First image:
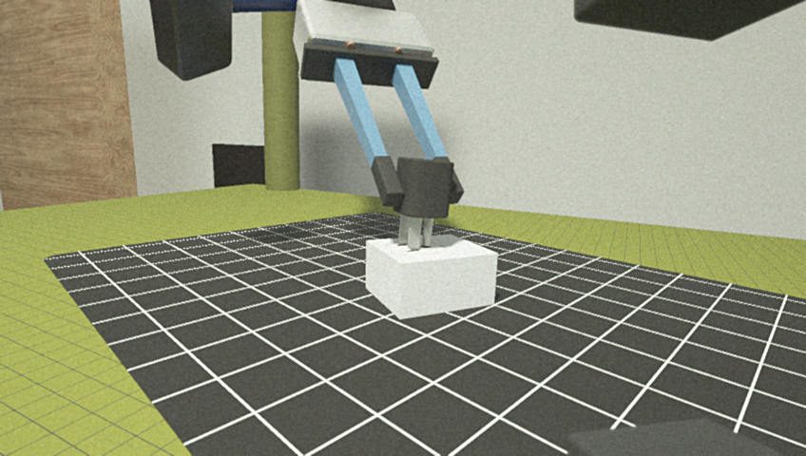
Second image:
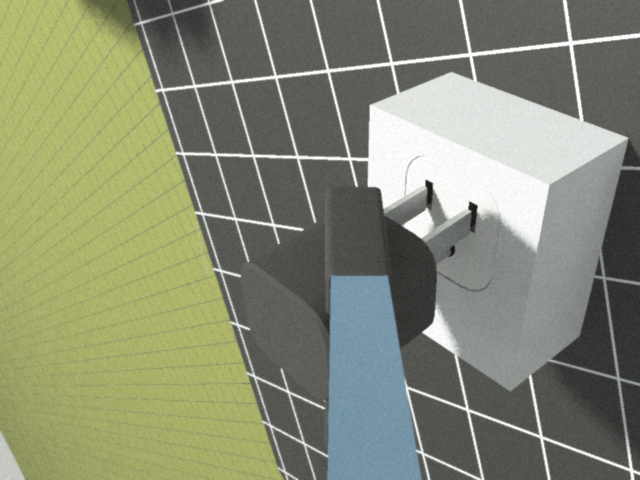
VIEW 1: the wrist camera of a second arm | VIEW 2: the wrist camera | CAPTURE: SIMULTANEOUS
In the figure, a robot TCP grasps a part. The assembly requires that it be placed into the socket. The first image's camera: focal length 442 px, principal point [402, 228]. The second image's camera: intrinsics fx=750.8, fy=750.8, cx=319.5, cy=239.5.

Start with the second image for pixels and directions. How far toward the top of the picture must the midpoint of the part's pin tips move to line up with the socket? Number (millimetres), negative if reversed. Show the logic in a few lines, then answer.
Tip at [445, 226], socket at [447, 224]
Gap along the axis ≈ 0.7 mm
Pushed straight in, it lands at [447, 225]
Its miss has a component of 0.8 px toward the bottom of the picture
Scale that way ≈ 4.39 px/mm
Offset = 0.8 / 4.39 = 0.2 mm
Answer: 0.2
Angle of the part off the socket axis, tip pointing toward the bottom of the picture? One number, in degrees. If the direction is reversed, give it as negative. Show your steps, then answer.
Tip at [445, 226]
30 mm back along its center line: [349, 290]
If it were straight, that would be at [349, 281]
The difference has a component of 7.9 px toward the bottom of the picture
At about 4.83 px/mm, that's 7.9 / 4.83 = 1.6 mm
Its back end leans asin(1.6 / 30) = 3° that way, so its tip points toward the top of the picture
Answer: -3
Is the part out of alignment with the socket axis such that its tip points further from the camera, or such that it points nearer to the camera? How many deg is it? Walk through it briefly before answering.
Tip at [445, 226]
30 mm back along its center line: [349, 290]
If it were straight, that would be at [349, 281]
The difference has a component of 4.2 px further from the camera
At about 2.59 px/mm, that's 4.2 / 2.59 = 1.6 mm
Its back end leans asin(1.6 / 30) = 3° that way, so its tip points nearer to the camera
Answer: 3 degrees nearer
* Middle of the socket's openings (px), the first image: [416, 247]
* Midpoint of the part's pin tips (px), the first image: [416, 246]
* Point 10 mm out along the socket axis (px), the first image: [416, 229]
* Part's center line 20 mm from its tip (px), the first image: [420, 210]
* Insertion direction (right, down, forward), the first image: [-0.03, 0.98, 0.20]
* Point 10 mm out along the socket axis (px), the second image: [417, 241]
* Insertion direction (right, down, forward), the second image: [0.75, -0.39, 0.53]
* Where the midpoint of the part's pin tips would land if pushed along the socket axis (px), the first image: [416, 247]
